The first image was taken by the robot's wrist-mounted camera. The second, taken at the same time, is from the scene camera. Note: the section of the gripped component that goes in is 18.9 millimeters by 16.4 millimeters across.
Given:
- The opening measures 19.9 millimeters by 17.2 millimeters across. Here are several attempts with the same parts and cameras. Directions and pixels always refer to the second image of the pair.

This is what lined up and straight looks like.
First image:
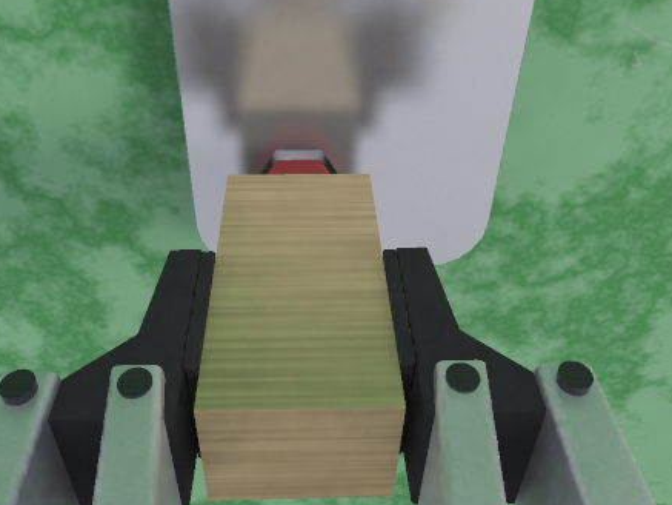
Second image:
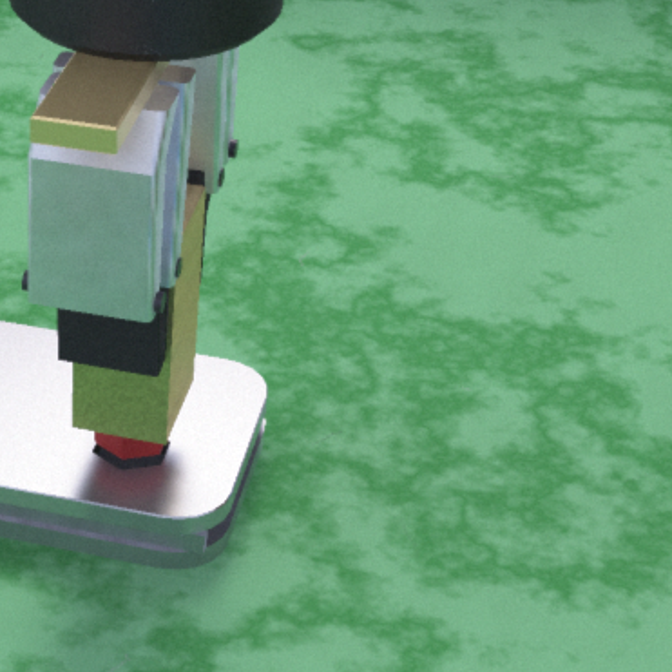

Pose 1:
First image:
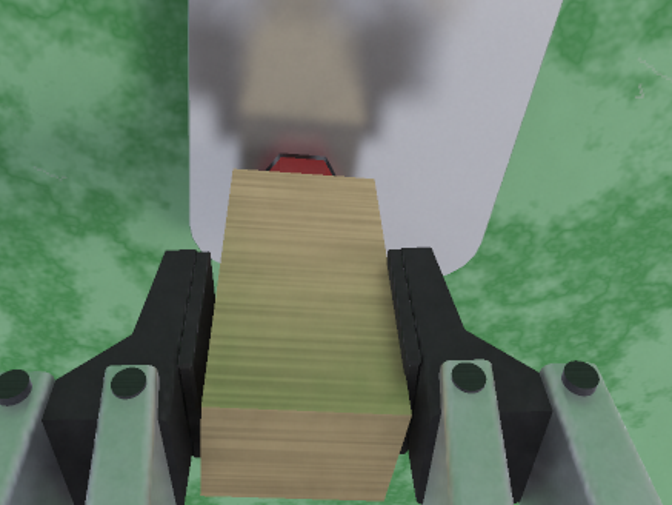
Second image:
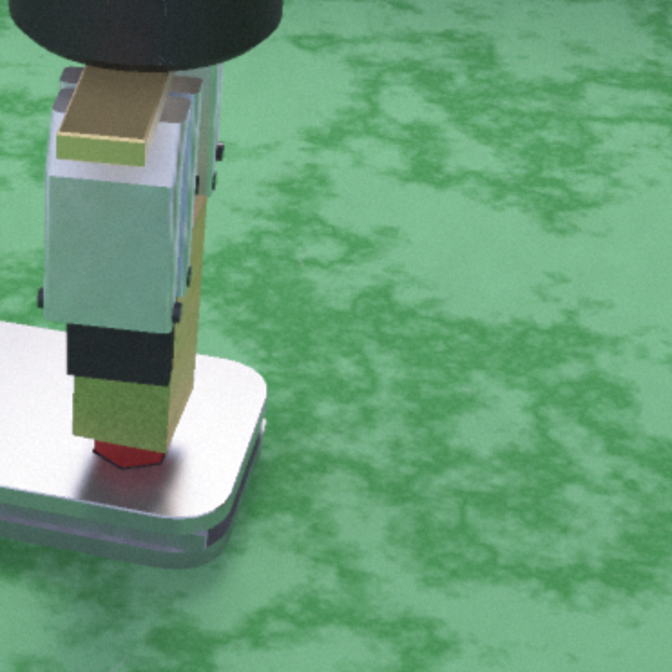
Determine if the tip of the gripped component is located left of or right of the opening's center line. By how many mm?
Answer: right, 0.1 mm
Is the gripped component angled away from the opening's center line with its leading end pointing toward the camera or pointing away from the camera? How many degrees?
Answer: 0°
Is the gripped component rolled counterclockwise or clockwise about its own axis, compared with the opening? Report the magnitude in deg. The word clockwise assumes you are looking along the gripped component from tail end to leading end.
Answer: 0°
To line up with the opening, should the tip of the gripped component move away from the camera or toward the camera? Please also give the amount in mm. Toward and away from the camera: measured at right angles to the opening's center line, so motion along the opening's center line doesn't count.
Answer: away, 0.1 mm

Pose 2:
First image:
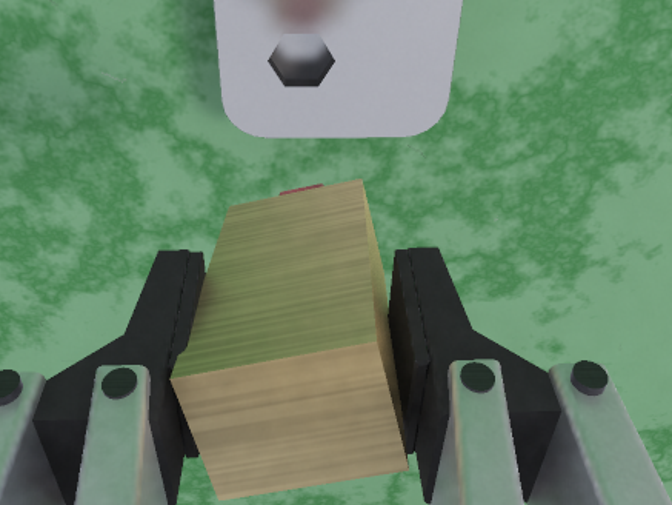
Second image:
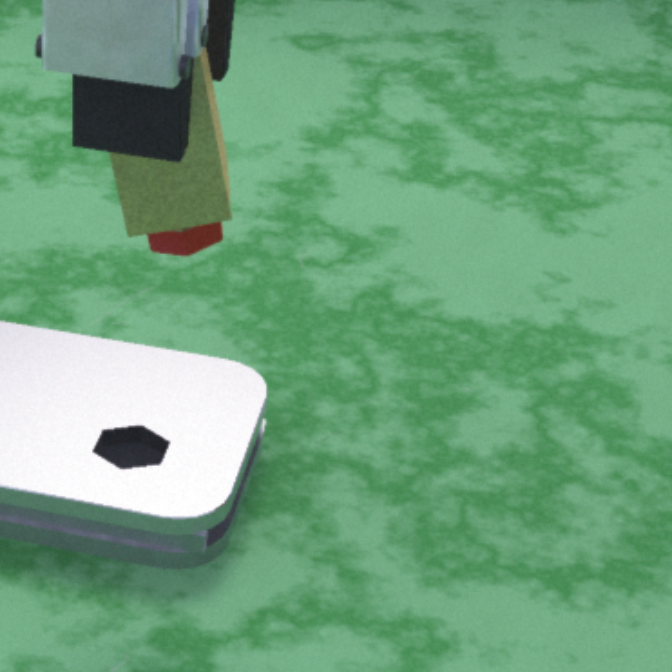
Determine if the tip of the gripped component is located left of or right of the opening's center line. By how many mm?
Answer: right, 10.3 mm
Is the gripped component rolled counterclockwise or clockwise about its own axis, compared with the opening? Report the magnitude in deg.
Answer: counterclockwise, 14°
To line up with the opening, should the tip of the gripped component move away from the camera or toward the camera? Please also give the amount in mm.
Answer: away, 0.7 mm
